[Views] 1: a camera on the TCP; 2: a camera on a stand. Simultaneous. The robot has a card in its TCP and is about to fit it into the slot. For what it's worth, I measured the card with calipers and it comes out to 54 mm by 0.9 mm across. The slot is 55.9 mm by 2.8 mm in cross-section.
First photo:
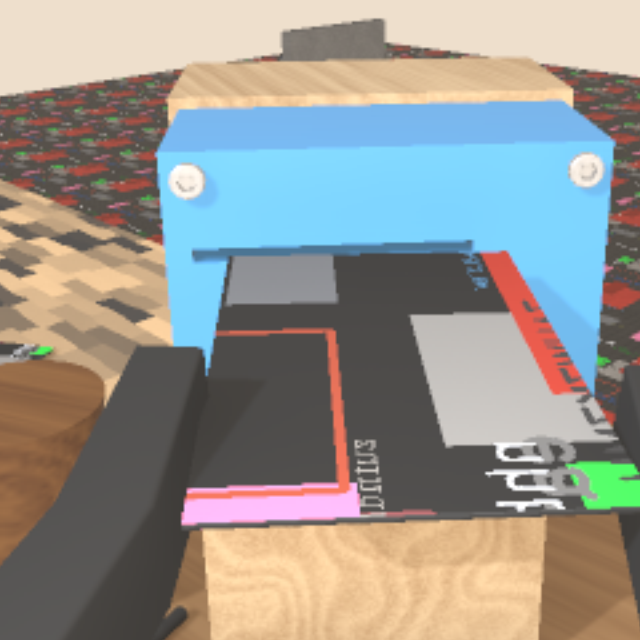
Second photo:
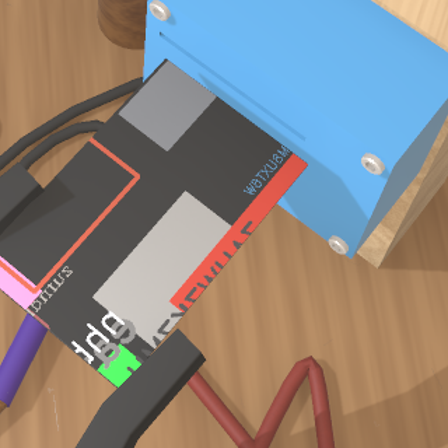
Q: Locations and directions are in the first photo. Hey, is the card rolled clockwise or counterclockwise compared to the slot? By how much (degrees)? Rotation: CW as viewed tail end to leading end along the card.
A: Clockwise, 1°
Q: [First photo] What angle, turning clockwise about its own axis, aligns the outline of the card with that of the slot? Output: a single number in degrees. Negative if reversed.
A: -1
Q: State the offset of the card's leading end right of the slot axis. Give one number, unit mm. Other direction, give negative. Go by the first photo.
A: 7
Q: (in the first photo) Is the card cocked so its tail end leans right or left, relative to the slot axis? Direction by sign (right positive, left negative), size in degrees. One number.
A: 0
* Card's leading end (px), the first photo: (369, 255)
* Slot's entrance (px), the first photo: (334, 251)
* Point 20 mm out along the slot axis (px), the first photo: (338, 289)
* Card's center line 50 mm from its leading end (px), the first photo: (393, 373)
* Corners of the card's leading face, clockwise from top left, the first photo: (235, 256), (500, 250), (499, 255), (236, 260)
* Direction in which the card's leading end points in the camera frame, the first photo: [-0.08, -0.36, 0.93]
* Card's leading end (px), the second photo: (235, 110)
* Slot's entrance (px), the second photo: (230, 85)
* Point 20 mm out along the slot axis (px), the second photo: (189, 131)
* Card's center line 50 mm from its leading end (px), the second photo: (128, 231)
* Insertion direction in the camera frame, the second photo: [0.63, -0.66, 0.40]
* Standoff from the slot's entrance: 6 mm
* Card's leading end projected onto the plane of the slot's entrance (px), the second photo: (248, 96)
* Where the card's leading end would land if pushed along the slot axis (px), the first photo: (367, 244)
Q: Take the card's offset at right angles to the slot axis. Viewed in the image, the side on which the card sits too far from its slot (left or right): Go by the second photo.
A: Right
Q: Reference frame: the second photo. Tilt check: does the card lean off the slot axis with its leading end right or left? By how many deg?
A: 0°
